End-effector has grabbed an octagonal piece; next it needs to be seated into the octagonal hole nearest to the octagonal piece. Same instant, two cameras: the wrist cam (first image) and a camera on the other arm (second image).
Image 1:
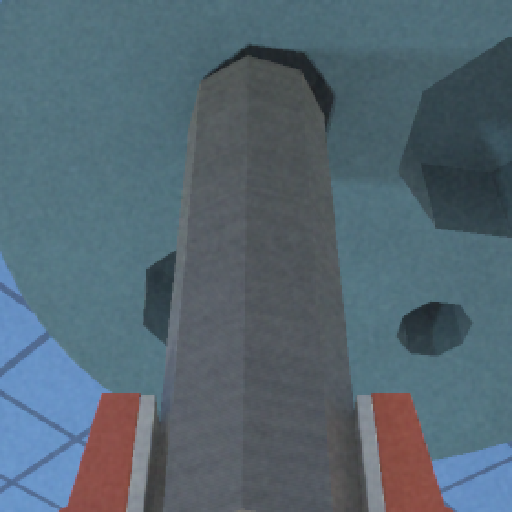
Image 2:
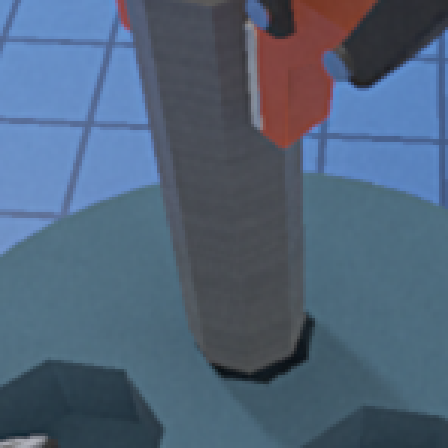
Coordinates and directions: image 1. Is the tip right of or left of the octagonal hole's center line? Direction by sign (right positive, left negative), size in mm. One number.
-2.2
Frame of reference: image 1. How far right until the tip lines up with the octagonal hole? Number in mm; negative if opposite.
2.2
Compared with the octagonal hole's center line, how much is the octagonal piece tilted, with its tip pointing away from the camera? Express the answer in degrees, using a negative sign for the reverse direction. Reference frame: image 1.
0
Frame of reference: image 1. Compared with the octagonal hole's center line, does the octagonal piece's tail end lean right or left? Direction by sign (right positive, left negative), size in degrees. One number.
0
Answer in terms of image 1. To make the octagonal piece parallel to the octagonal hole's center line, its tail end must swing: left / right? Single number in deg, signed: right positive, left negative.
0
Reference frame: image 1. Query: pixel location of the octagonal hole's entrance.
(266, 113)
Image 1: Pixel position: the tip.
(255, 119)
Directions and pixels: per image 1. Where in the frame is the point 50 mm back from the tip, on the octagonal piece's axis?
(255, 273)
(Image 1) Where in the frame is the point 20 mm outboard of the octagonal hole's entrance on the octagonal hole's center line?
(267, 166)
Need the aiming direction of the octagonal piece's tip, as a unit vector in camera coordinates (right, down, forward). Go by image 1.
[0.00, -0.76, 0.64]
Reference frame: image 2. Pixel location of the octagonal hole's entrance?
(255, 331)
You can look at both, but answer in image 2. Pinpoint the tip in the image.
(247, 325)
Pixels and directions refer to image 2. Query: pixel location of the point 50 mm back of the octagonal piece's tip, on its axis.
(233, 192)
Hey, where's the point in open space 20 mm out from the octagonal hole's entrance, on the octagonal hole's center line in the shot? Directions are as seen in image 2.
(251, 285)
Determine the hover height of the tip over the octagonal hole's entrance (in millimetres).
1.4 mm
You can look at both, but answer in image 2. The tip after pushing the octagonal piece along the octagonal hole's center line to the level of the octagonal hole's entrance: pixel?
(247, 328)
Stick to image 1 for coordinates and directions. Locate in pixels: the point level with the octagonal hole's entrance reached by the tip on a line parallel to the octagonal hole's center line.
(255, 116)
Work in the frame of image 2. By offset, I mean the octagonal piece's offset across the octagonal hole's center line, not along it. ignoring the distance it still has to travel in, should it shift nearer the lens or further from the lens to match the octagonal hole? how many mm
nearer the lens, 1.3 mm
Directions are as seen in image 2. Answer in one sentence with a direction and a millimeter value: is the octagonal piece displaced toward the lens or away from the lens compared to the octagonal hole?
It is displaced 1.3 mm away from the lens.
